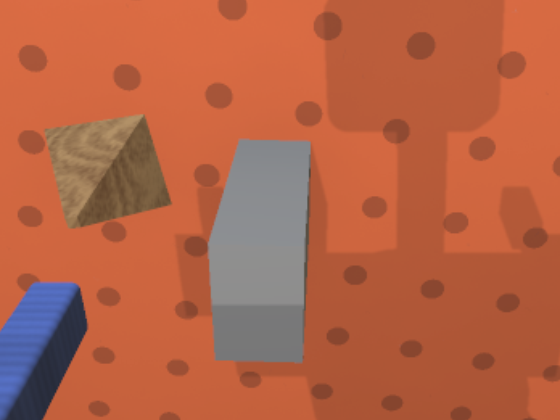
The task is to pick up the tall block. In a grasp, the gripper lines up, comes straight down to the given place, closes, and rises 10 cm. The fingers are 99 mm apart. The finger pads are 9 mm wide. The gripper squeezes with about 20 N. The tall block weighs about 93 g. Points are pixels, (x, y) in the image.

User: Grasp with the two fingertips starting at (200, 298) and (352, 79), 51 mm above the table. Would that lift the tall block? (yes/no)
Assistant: no
